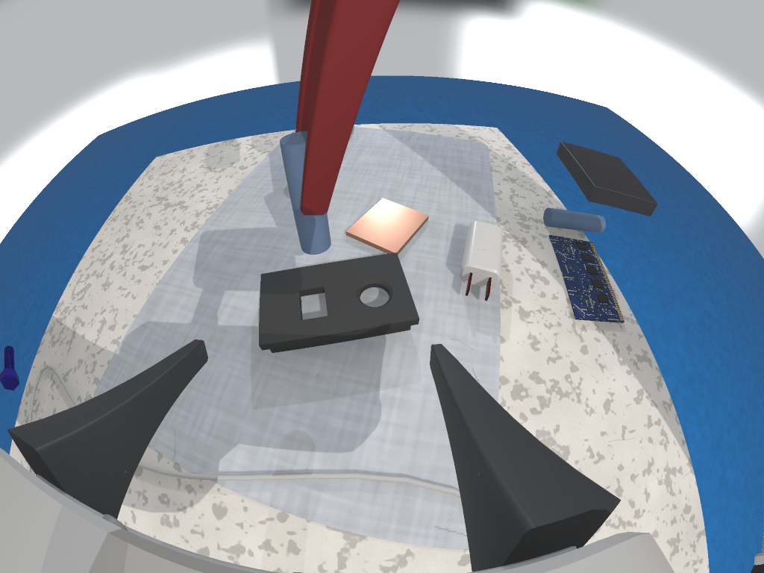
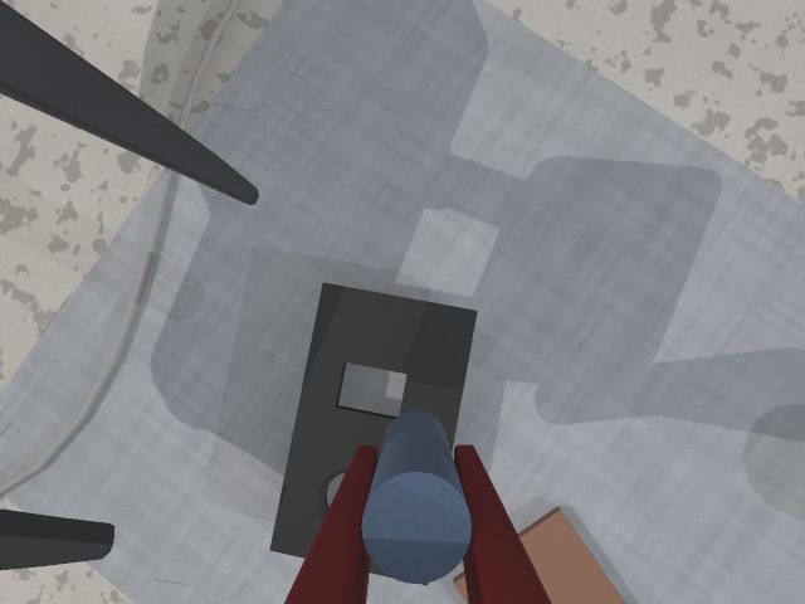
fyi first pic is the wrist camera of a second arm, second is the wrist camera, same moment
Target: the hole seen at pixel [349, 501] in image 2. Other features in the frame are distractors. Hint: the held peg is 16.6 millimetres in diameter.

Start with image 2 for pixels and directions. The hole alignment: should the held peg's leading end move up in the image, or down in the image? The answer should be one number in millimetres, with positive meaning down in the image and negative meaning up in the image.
24.8
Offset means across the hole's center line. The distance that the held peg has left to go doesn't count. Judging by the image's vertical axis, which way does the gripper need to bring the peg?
Down
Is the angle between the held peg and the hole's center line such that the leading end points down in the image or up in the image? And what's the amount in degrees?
1° up
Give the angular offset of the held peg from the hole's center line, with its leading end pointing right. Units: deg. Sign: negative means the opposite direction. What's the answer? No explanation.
-3
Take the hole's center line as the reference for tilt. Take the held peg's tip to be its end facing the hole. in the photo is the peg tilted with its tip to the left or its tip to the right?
left
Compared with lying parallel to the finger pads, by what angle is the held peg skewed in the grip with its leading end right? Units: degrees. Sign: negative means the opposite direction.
0
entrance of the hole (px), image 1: (374, 292)
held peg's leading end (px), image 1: (315, 244)
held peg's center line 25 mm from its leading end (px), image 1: (309, 205)
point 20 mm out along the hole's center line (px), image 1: (374, 269)
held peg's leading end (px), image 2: (415, 441)
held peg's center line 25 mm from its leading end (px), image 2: (415, 465)
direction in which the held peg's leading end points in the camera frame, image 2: [0.01, 0.06, 1.00]
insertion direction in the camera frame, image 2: [0.06, 0.07, 1.00]
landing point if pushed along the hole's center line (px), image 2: (419, 424)
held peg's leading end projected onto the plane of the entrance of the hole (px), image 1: (322, 277)
